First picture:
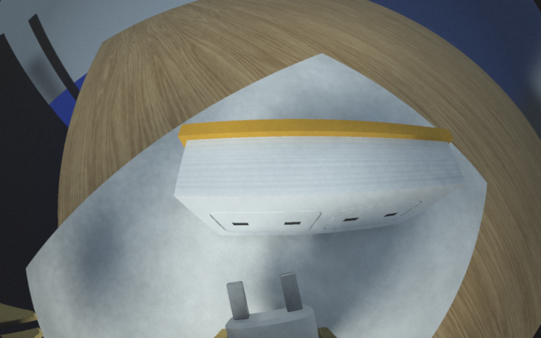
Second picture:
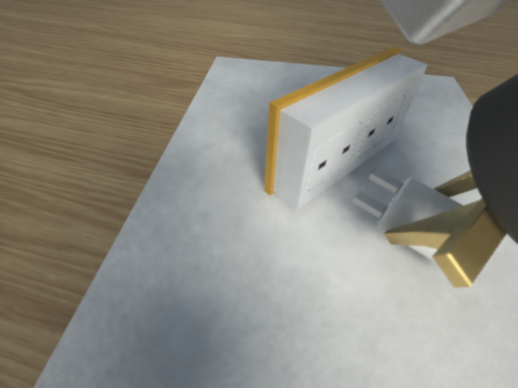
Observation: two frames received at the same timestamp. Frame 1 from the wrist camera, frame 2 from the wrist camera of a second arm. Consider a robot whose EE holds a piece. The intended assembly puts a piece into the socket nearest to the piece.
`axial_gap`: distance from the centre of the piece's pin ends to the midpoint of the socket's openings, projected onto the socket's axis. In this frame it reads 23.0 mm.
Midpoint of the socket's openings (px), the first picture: [266, 224]
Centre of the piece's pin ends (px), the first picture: [260, 278]
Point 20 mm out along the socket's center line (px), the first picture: [266, 271]
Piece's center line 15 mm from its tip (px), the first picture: [267, 311]
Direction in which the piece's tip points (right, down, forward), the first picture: [-0.19, -0.89, 0.41]
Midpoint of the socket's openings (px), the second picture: [334, 156]
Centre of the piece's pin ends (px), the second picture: [363, 183]
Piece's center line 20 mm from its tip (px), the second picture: [398, 203]
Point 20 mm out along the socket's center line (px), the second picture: [363, 174]
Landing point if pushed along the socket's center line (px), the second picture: [330, 162]
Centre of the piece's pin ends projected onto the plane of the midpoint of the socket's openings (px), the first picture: [260, 225]
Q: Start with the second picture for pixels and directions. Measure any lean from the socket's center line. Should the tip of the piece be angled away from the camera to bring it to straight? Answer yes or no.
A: yes
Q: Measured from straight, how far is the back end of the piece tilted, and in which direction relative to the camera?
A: 12°, away from the camera
